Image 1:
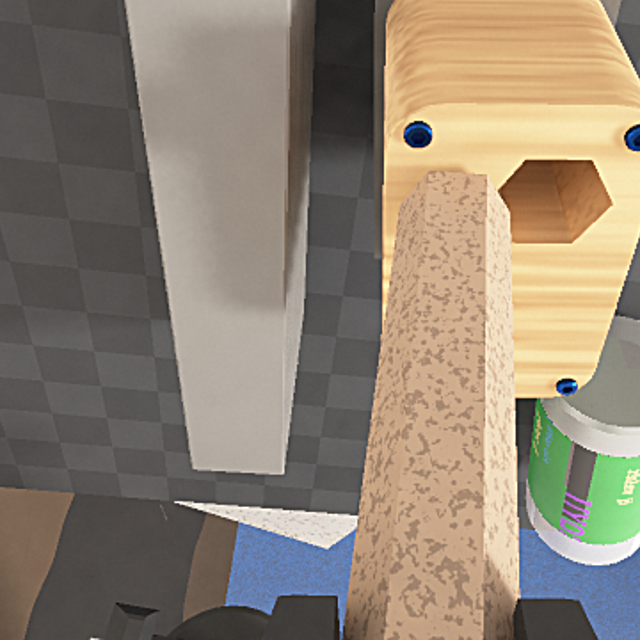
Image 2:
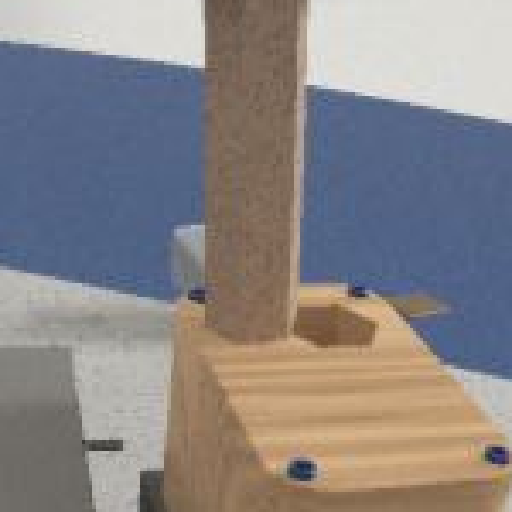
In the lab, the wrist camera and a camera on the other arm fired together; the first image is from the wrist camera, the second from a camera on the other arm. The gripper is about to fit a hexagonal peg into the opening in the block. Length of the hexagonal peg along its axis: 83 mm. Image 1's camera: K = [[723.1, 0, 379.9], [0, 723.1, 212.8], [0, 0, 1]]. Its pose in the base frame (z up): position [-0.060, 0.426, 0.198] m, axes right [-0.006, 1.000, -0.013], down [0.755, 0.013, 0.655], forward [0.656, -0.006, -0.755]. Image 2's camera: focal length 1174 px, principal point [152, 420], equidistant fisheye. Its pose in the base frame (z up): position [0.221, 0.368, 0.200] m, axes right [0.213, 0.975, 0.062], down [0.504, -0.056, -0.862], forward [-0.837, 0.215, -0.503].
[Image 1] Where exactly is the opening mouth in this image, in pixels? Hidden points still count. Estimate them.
[549, 203]

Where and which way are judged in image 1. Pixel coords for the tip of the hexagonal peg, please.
[454, 206]

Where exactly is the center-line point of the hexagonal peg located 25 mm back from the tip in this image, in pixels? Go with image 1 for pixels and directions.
[448, 320]

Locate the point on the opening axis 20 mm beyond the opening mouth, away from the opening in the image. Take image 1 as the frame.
[571, 287]

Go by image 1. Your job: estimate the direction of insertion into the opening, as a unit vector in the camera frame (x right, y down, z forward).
[0.01, -0.66, 0.76]

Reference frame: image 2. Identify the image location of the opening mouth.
[328, 325]

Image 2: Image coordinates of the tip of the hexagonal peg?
[251, 323]

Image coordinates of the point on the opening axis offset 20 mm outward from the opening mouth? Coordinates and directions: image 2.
[341, 233]

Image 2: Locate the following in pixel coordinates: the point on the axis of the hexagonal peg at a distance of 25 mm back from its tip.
[253, 208]

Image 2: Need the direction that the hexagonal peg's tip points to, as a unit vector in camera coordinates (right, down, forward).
[0.02, 0.82, 0.57]

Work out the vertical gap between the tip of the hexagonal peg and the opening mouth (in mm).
1.0

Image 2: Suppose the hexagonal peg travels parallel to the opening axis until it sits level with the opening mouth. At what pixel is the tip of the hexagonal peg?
[250, 327]

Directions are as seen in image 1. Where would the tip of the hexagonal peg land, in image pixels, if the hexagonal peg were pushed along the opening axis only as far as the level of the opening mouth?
[454, 202]

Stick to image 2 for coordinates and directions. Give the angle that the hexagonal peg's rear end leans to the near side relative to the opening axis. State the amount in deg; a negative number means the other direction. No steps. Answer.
5.0

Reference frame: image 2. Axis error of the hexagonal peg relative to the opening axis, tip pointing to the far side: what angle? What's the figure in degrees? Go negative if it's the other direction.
5.0

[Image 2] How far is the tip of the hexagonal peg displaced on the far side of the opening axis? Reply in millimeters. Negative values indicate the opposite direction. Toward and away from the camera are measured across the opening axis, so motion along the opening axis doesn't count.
-6.1

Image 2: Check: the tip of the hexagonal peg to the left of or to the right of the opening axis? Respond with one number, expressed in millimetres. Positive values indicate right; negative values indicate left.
-15.5

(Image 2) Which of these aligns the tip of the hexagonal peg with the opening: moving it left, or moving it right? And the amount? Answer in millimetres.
15.5 mm right

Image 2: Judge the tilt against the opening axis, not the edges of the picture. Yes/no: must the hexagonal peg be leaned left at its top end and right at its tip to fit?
no

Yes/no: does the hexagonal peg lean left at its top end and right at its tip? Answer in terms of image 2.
yes

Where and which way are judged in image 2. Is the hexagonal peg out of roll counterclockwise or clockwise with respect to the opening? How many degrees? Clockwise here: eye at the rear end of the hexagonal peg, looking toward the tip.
0.4° counterclockwise
